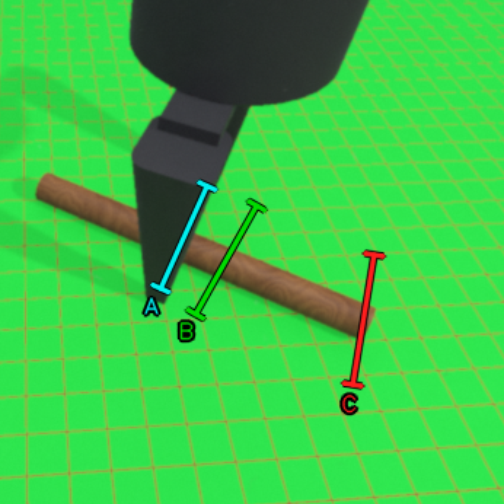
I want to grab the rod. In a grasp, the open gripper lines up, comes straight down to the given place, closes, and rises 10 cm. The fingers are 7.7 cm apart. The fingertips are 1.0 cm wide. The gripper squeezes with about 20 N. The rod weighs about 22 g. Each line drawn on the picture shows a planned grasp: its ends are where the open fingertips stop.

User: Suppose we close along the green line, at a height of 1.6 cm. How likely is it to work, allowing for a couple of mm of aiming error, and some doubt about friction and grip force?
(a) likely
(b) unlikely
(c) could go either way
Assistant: b
